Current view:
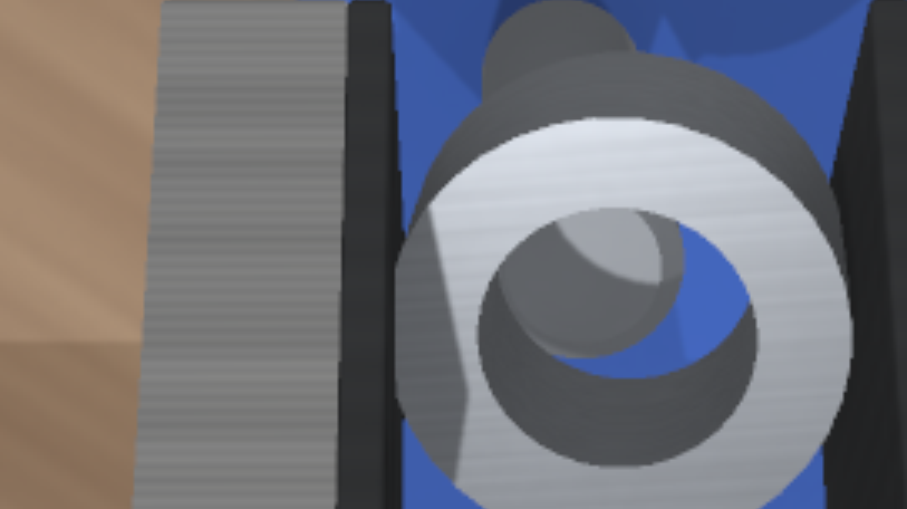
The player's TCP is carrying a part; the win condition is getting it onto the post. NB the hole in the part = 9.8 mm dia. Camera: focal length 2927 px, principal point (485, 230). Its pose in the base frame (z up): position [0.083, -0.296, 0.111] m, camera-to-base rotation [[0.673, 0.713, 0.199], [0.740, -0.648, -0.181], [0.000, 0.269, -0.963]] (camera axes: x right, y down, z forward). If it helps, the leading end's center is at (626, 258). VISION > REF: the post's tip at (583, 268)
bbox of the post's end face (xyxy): [506, 193, 661, 342]
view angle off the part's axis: 21 deg
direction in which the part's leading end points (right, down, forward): [0.09, -0.34, 0.94]
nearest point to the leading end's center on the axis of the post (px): (590, 324)
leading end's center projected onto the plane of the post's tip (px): (617, 206)
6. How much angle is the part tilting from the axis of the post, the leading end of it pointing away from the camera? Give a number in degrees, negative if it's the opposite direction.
-4
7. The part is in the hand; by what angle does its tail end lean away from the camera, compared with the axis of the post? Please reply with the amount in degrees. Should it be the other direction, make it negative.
4
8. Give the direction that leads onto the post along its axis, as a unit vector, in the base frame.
[0.00, 0.00, -1.00]
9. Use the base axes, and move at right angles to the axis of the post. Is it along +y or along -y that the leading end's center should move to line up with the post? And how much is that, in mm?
-y, 2.7 mm
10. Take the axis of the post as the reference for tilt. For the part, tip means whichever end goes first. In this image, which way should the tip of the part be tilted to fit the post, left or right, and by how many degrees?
Left, 6 degrees
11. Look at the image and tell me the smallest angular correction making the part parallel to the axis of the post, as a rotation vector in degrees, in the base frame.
[-7, 0, 0]
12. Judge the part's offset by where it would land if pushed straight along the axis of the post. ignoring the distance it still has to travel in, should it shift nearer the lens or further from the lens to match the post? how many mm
further from the lens, 2.4 mm
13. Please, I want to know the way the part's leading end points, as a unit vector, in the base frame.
[0.00, 0.12, -0.99]
